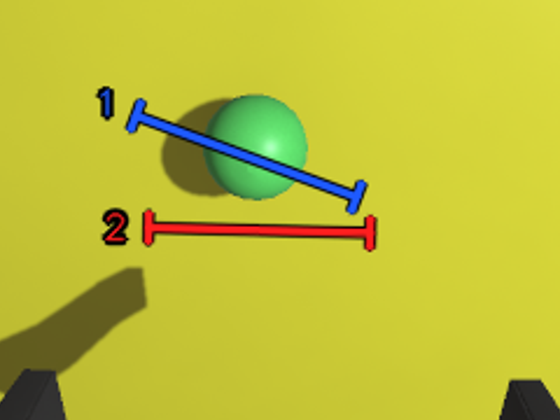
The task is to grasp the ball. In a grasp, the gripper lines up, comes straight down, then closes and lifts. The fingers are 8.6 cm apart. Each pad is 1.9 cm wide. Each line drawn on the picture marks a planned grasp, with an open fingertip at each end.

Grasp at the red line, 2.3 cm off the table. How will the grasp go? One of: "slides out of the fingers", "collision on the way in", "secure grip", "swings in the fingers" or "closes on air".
closes on air
